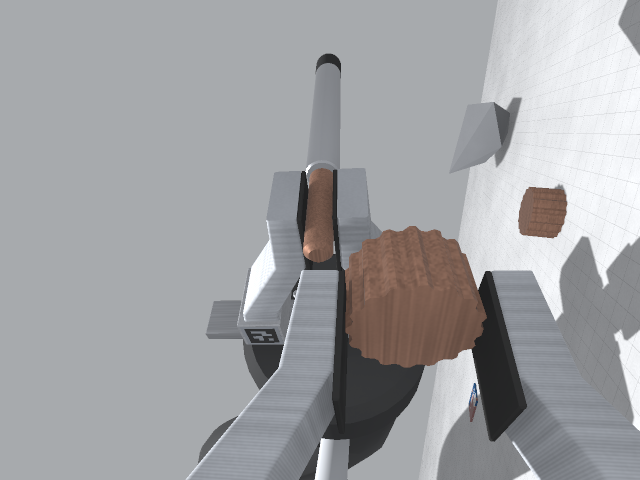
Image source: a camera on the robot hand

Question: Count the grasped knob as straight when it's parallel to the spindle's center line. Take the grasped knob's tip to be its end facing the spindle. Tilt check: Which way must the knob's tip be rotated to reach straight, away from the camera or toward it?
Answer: The tip must be rotated 5.3° toward the camera.

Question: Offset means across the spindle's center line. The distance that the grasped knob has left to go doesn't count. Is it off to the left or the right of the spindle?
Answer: right

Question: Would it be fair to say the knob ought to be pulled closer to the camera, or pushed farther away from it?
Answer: pushed

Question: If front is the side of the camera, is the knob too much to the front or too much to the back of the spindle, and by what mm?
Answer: Too much to the front, 1.7 mm.
